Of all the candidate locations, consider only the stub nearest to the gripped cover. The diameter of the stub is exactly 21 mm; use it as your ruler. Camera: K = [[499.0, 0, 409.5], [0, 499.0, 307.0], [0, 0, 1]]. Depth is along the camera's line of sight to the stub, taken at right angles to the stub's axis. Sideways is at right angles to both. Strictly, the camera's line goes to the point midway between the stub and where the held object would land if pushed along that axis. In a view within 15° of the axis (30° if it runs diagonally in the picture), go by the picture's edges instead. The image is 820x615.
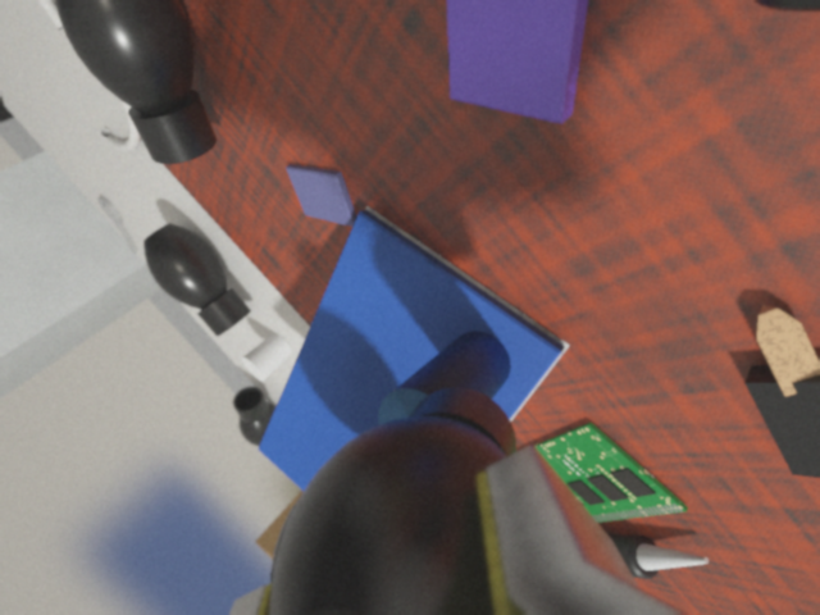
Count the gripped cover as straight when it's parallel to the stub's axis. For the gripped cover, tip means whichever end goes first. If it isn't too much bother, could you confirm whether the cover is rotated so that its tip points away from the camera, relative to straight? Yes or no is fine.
Yes

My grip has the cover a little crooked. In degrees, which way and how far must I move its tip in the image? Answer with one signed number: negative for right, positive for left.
-5°

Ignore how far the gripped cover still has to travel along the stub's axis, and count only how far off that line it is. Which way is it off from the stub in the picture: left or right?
Right

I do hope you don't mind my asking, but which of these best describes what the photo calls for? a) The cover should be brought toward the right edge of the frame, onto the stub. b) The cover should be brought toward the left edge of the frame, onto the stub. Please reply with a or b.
b

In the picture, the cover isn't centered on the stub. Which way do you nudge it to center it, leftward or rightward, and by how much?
Leftward, 9.9 mm

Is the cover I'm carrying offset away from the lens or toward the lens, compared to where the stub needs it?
It's offset toward the lens.

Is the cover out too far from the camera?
No
